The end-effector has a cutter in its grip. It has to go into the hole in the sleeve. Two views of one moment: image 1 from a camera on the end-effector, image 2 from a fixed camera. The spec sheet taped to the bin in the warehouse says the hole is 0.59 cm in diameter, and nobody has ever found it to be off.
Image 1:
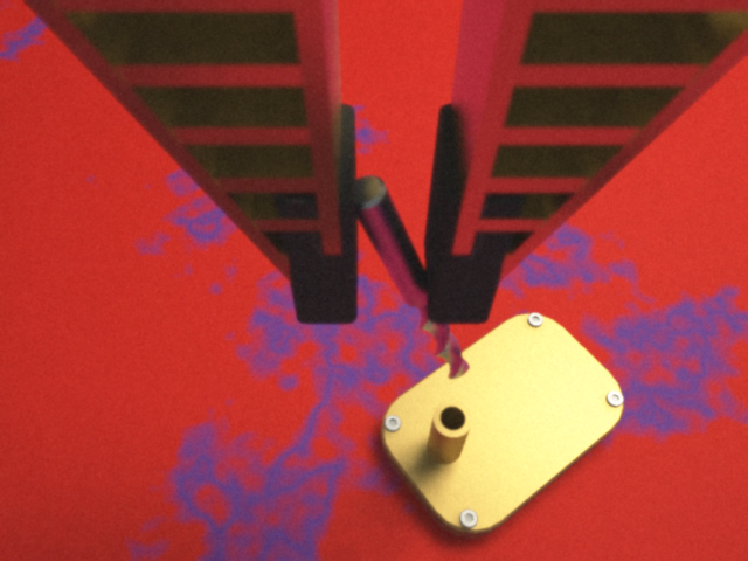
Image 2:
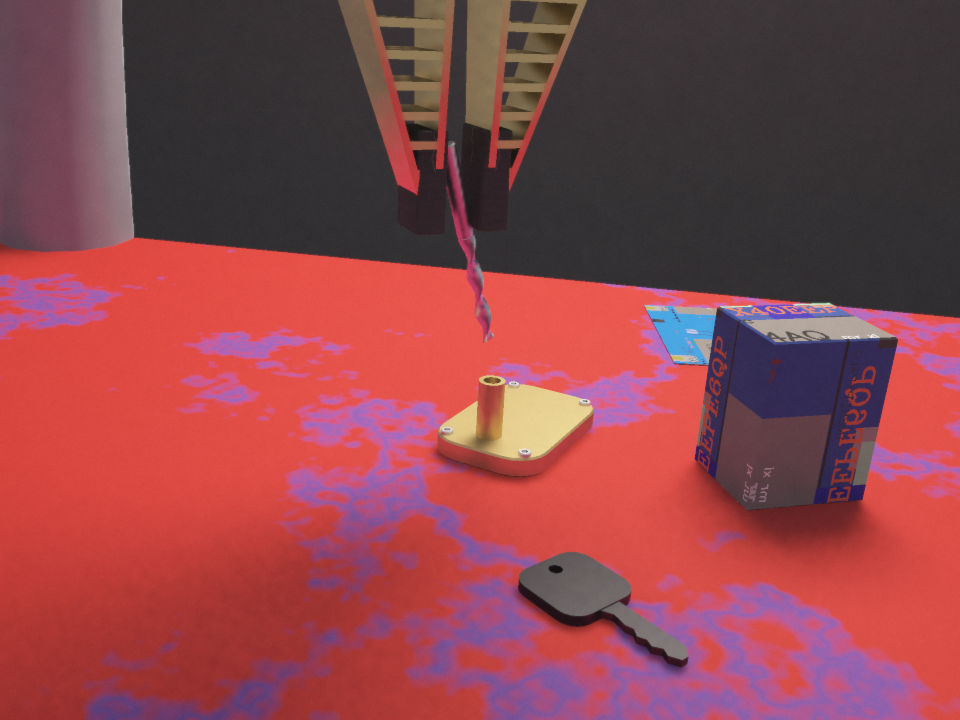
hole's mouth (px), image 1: (452, 418)
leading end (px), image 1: (458, 371)
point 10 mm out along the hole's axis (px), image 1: (457, 401)
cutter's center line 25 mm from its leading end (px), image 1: (434, 325)
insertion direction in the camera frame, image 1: [0.00, 0.54, 0.84]
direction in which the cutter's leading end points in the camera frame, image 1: [0.29, 0.46, 0.84]
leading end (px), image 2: (488, 338)
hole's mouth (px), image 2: (492, 380)
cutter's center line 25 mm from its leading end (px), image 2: (473, 272)
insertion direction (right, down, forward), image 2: [-0.05, 0.93, 0.36]
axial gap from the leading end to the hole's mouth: 12.8 mm
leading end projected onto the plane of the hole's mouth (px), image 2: (485, 374)
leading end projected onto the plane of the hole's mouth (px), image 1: (452, 395)

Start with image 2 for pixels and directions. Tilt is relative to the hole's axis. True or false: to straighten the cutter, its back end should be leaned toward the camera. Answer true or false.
false

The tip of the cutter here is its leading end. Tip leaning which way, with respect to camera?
Away from the camera.

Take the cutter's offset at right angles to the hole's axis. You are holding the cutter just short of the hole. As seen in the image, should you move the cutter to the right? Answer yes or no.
Yes

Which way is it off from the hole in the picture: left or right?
Left

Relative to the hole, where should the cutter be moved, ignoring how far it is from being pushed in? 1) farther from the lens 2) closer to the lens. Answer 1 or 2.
2

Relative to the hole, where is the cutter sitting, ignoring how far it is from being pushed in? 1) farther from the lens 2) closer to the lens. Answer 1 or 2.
1

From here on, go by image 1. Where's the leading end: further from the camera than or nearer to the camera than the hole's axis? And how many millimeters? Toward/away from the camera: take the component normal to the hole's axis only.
5.5 mm further

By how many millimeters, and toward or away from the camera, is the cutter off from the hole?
5.5 mm away from the camera.
